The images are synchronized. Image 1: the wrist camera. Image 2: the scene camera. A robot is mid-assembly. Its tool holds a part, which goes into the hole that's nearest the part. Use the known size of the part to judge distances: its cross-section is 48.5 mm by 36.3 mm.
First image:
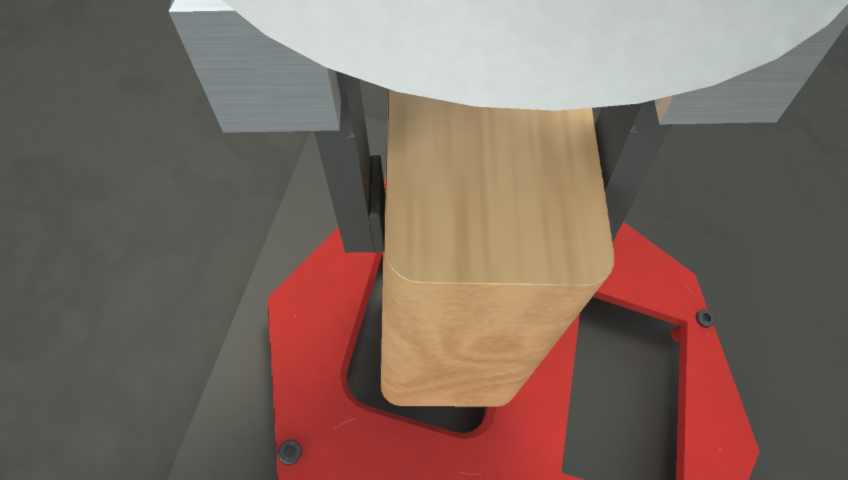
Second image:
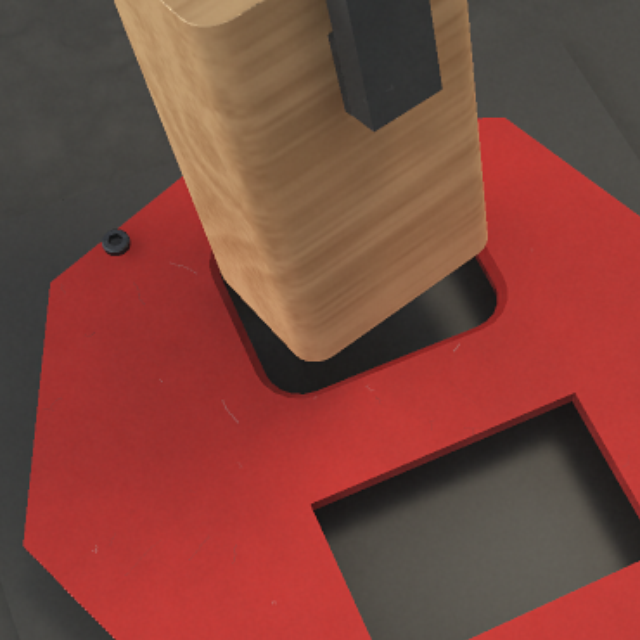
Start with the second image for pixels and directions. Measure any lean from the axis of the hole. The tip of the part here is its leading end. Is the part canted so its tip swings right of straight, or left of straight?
Right
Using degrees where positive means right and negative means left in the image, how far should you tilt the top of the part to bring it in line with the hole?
7.0°
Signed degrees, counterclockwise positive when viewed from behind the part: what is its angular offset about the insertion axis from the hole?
+14.0
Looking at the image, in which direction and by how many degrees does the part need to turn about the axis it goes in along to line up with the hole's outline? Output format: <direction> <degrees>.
clockwise 14.0
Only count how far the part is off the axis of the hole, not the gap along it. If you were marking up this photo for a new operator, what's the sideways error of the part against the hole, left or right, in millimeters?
Left, 1 mm
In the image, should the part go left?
No
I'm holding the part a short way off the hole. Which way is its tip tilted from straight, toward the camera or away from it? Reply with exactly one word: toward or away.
toward
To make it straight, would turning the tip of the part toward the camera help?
No
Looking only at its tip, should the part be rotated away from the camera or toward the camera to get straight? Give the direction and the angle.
Away from the camera, 7.5°
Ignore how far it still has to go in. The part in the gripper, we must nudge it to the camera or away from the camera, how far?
Away from the camera, 1 mm.
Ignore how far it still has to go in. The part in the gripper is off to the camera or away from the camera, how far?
To the camera, 1 mm.
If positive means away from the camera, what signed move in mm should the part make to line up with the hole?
+1 mm
